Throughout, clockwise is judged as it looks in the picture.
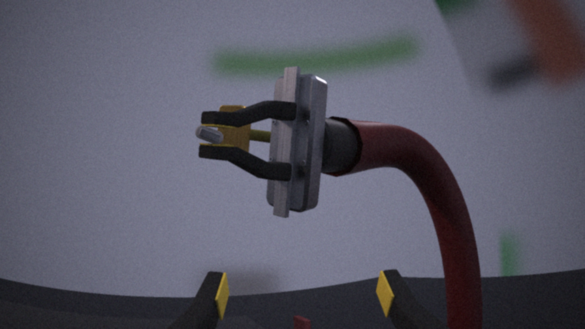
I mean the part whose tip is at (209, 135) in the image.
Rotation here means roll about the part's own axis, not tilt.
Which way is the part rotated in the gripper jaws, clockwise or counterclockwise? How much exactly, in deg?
Clockwise, 17 degrees

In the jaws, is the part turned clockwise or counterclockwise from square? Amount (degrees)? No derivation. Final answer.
Clockwise, 17 degrees
